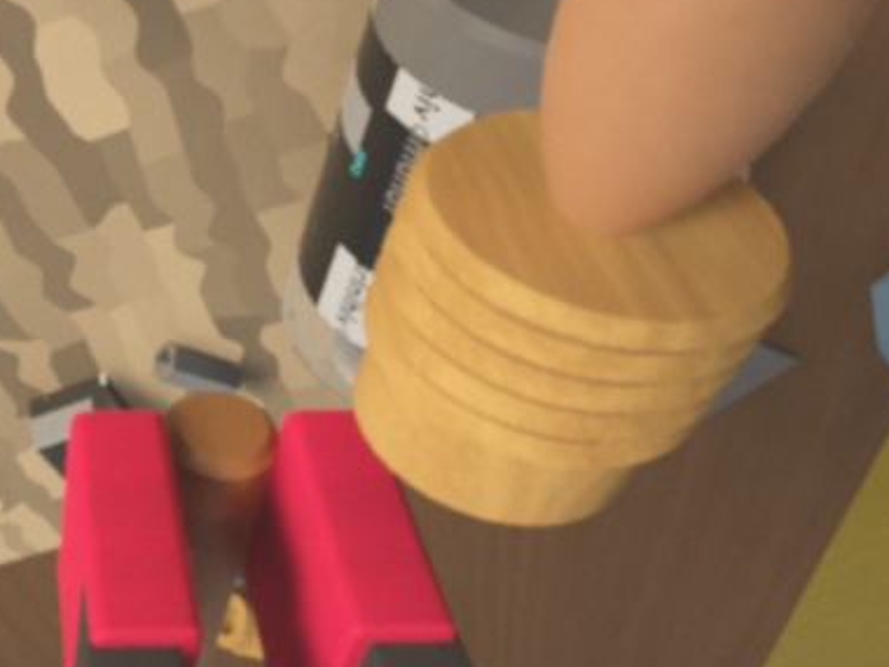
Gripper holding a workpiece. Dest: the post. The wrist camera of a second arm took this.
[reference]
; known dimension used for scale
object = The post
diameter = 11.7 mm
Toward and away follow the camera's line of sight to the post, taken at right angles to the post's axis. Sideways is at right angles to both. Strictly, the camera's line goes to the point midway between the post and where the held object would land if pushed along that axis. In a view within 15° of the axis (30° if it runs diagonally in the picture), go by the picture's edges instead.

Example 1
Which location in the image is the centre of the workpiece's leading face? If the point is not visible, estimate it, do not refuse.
(489, 418)
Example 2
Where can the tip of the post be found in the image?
(222, 424)
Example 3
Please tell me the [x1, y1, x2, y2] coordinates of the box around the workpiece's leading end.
[352, 325, 632, 526]
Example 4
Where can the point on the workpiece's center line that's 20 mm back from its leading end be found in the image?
(589, 227)
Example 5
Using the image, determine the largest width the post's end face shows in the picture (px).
93 px
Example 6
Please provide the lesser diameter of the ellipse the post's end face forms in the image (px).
67 px
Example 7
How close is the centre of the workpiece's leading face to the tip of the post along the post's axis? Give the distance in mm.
11.4 mm
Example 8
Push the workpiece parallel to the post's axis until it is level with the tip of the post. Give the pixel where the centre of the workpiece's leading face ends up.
(445, 500)
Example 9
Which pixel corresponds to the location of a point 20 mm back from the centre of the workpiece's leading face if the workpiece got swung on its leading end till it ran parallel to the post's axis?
(589, 227)
